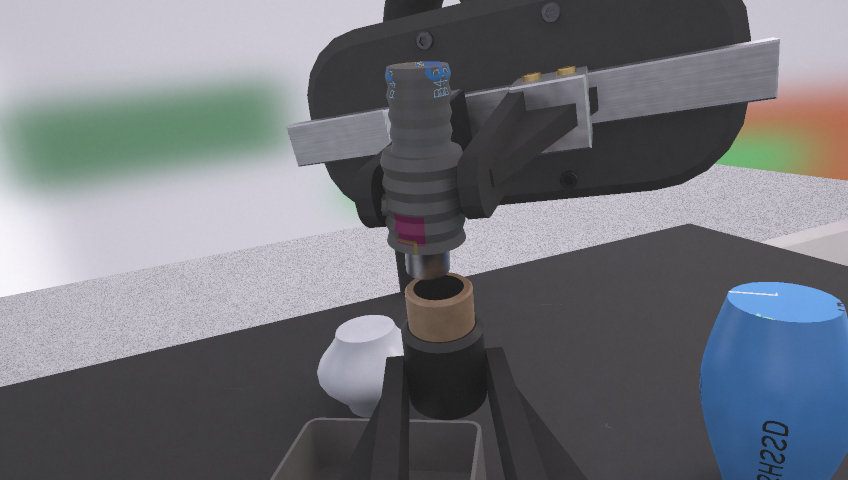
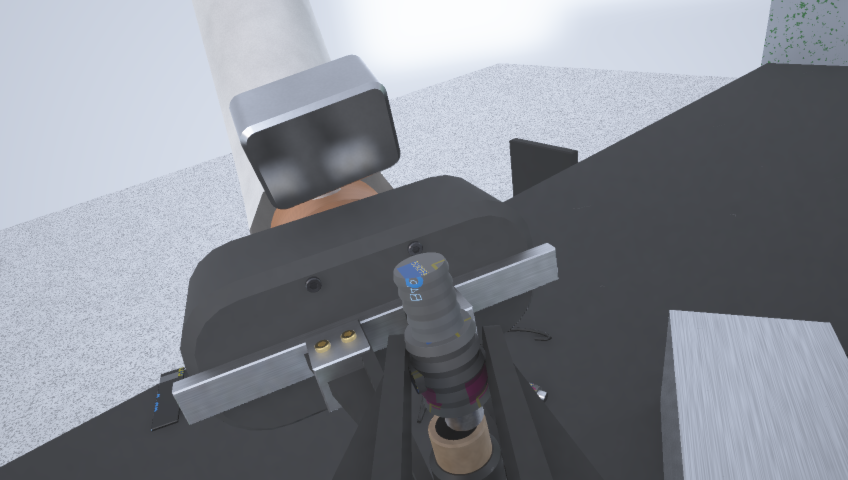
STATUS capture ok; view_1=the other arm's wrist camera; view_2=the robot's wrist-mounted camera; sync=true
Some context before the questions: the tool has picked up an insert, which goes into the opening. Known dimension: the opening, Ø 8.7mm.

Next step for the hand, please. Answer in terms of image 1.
Swing the insert's rear end 2° to the left, pivoting on its tip. Shift the insert 1.5 mm to the right and 2.0 mm toward the viewer. Then push it straight in.
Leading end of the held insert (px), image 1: [428, 269]
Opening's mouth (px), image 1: [438, 287]
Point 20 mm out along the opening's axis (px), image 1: [428, 175]
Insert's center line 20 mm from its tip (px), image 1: [422, 157]
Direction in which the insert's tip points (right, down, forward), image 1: [0.05, 0.91, 0.42]
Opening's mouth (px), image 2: [456, 423]
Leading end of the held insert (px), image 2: [465, 416]
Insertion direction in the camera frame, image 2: [0.22, 0.90, 0.38]
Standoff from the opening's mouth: 2.4 mm
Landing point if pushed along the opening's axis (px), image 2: [467, 426]
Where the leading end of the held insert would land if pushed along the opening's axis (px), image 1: [429, 282]
